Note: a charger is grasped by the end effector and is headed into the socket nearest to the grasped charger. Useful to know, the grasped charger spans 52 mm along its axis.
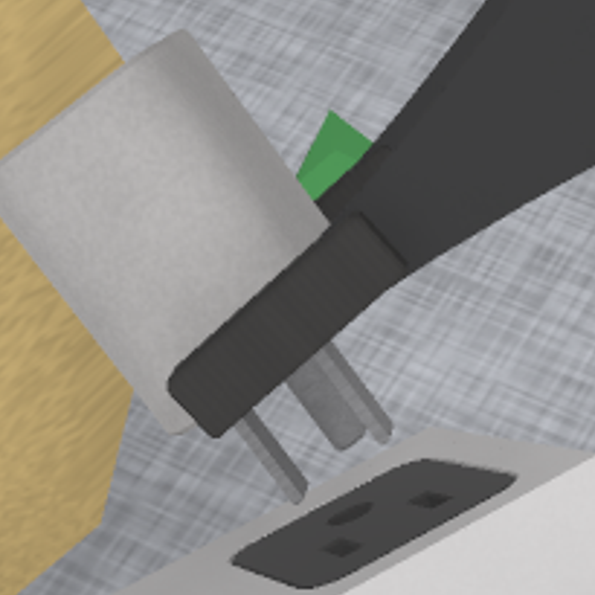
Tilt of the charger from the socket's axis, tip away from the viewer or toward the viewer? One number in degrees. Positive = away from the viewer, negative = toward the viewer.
-3

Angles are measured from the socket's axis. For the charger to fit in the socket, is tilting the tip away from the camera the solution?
Yes

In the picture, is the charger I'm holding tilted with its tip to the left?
No

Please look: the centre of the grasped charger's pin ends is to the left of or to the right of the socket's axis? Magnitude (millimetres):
right, 0.9 mm

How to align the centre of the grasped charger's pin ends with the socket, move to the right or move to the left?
left

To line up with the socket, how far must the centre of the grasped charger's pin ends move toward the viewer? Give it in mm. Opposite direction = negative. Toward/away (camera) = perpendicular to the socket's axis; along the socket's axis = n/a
-1.4

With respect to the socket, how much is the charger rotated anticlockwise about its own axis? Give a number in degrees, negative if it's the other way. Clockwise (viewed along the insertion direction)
-30

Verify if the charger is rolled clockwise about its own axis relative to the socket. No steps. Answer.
yes

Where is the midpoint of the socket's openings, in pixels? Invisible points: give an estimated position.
[368, 519]

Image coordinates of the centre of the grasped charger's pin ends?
[349, 454]

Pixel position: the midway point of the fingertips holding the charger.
[221, 353]

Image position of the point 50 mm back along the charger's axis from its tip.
[92, 113]

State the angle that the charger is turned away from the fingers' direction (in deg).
84°

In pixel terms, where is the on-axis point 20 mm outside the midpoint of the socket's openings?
[305, 370]

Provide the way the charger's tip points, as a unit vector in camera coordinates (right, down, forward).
[0.59, 0.77, 0.23]

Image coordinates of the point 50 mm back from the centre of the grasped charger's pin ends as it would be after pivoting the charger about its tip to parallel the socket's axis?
[181, 61]

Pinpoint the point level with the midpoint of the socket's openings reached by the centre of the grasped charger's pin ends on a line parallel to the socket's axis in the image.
[376, 518]
